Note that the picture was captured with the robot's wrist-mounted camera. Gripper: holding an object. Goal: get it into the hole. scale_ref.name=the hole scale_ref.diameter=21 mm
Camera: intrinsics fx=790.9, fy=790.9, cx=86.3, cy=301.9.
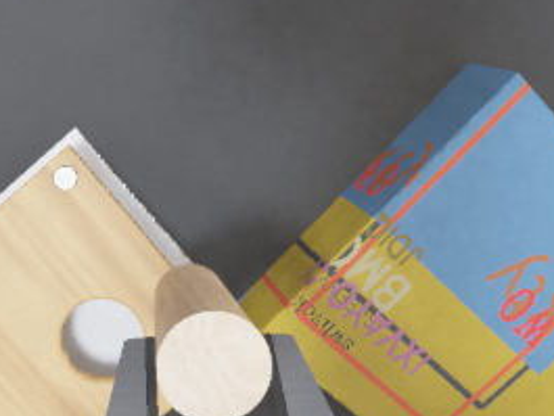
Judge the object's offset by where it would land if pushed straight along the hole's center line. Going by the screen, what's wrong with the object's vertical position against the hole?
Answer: It's high
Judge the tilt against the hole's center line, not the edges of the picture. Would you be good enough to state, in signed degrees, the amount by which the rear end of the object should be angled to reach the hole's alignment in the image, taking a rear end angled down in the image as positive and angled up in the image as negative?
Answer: +4°
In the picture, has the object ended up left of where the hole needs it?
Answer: No
